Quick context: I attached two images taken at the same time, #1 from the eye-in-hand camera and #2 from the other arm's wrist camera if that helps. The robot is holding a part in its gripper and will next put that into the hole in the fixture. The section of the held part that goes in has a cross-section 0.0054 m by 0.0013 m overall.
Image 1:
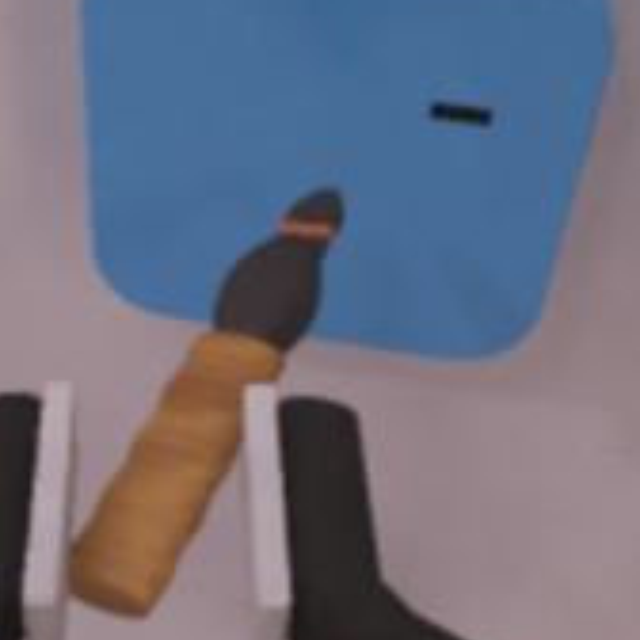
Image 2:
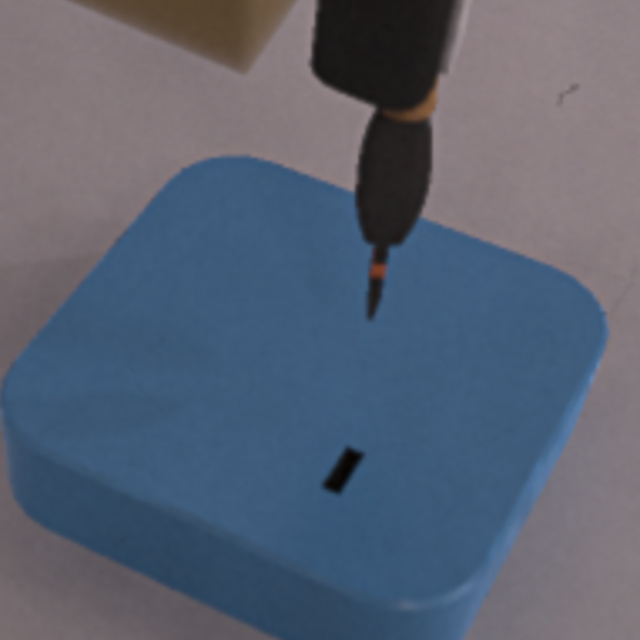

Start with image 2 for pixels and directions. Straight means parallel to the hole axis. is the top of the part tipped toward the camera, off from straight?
no
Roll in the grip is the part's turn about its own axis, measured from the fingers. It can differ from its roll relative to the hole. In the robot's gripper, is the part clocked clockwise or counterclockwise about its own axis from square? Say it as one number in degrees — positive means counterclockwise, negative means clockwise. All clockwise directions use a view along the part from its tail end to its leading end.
23
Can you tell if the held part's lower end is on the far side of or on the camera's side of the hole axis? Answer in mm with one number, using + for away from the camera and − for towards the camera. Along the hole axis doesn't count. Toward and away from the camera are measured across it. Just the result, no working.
12
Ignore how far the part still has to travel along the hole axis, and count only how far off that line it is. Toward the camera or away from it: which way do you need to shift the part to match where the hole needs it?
Toward
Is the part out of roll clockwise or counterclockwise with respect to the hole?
Counterclockwise
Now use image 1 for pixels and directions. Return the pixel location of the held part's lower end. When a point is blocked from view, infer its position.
(330, 190)
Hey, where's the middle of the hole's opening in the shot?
(461, 114)
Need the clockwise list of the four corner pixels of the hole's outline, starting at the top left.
(431, 102), (494, 109), (490, 126), (428, 118)
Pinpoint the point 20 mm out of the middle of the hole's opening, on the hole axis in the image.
(452, 252)
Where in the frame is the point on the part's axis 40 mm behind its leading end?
(142, 524)
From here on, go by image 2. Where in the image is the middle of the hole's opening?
(343, 470)
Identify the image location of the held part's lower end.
(370, 314)
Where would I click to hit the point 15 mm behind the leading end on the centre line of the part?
(393, 170)
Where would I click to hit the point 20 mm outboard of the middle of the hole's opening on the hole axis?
(369, 328)
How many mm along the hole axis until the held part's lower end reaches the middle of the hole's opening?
10 mm
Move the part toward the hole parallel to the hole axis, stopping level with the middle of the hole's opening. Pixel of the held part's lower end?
(357, 381)
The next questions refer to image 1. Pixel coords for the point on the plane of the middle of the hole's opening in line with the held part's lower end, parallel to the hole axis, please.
(340, 128)
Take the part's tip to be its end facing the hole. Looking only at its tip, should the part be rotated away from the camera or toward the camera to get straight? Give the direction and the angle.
Away from the camera, 6°
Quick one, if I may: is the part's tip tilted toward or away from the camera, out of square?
Toward
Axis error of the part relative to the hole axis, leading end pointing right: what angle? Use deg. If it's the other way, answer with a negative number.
15
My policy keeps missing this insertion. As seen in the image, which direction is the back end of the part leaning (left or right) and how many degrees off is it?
Left, 15 degrees
